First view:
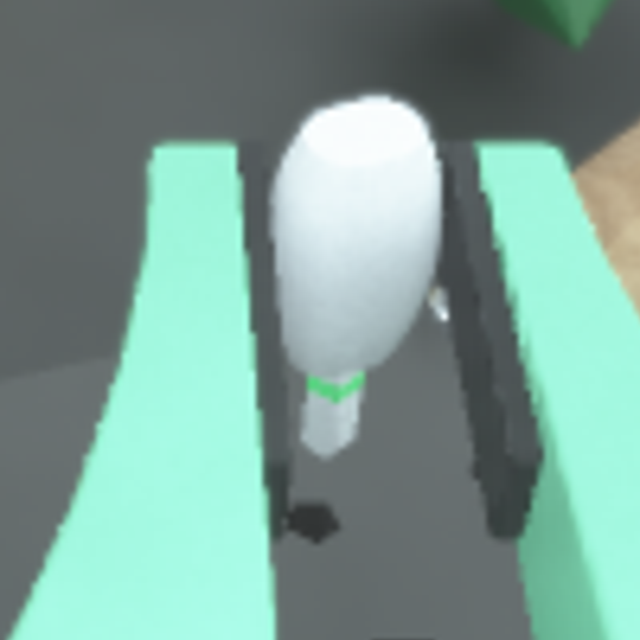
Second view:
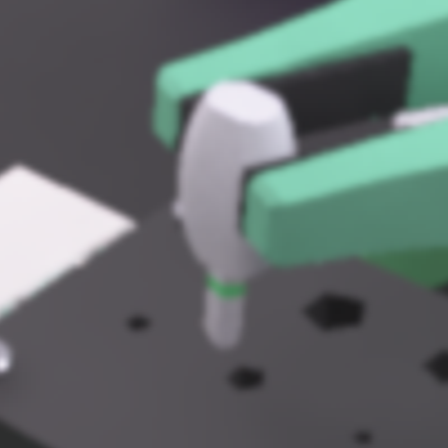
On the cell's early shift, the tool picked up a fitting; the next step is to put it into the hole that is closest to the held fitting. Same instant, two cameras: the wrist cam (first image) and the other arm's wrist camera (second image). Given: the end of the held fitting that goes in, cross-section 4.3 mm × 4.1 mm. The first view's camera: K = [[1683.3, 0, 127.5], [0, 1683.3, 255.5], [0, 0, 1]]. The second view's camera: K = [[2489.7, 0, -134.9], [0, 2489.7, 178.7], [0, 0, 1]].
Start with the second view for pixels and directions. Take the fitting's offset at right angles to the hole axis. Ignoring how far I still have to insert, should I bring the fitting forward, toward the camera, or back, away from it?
I should bring it back.
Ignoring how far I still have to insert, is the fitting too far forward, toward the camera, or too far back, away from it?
It's too far forward.
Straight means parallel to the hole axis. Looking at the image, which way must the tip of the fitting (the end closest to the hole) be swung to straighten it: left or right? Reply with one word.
right
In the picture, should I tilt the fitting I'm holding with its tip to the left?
No
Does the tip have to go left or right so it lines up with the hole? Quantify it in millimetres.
right, 2.5 mm
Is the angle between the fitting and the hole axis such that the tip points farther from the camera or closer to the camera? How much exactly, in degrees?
farther, 1 degree
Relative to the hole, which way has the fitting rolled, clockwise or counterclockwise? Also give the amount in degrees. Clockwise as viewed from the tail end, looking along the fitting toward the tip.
Hard to tell from this view: probably between 10 degrees clockwise and 19 degrees counterclockwise. A closer look or another angle would help.
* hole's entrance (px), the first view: [312, 520]
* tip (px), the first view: [324, 447]
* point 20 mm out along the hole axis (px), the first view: [349, 339]
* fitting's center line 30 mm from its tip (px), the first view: [360, 164]
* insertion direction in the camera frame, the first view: [-0.07, 0.77, 0.63]
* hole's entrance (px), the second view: [246, 378]
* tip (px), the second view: [223, 342]
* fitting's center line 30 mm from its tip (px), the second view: [242, 123]
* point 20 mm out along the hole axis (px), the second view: [241, 236]
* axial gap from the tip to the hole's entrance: 5.9 mm
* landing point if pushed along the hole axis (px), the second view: [224, 383]
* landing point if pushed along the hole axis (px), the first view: [314, 497]
